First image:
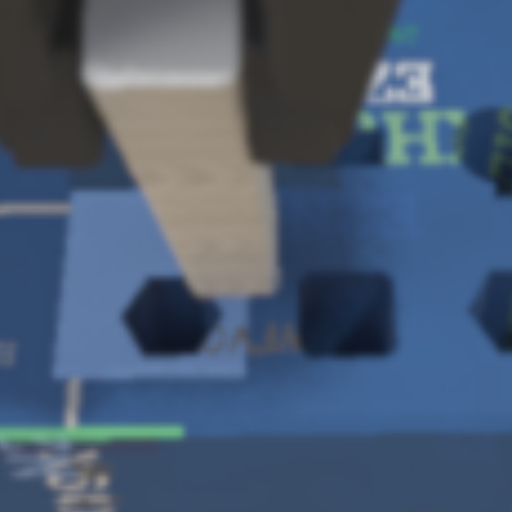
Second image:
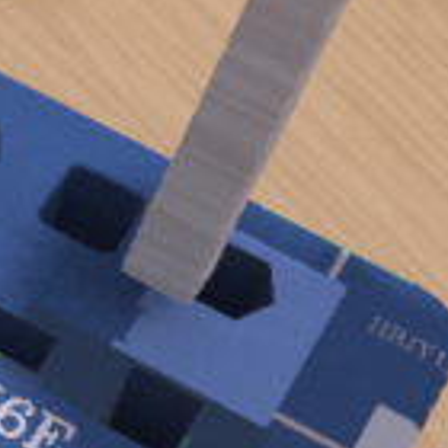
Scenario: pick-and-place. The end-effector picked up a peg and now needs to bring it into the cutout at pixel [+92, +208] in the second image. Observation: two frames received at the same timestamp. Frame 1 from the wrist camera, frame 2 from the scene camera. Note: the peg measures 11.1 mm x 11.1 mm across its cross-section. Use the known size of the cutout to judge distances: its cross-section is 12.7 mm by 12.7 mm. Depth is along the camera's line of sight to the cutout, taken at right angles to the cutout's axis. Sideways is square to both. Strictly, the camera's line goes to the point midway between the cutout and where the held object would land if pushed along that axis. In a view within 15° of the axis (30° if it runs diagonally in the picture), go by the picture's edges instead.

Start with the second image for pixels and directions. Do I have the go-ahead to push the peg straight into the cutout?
Not yet. Swing the peg's tail end 4° to the left and 20° toward the viewer, pivoting on its tip. Shift the peg 1.31 cm to the left and 0.93 cm away from the viewer. Then guide it straight in.

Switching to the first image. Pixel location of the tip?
x=234, y=253

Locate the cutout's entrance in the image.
x=346, y=312

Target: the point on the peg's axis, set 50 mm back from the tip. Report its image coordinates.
x=204, y=154

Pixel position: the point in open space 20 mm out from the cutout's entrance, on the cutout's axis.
x=349, y=231

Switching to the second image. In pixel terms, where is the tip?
x=166, y=269

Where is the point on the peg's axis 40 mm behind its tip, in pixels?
x=275, y=47

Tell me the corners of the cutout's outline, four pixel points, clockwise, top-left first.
x=74, y=160, x=149, y=199, x=111, y=257, x=35, y=217

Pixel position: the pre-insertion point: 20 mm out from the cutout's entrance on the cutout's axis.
x=119, y=128

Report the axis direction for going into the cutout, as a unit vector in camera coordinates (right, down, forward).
[-0.04, 0.53, 0.85]

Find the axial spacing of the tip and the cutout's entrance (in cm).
0.44 cm

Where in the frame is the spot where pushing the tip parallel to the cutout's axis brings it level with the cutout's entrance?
x=160, y=285

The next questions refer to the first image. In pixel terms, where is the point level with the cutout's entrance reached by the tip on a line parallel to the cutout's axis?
x=236, y=270
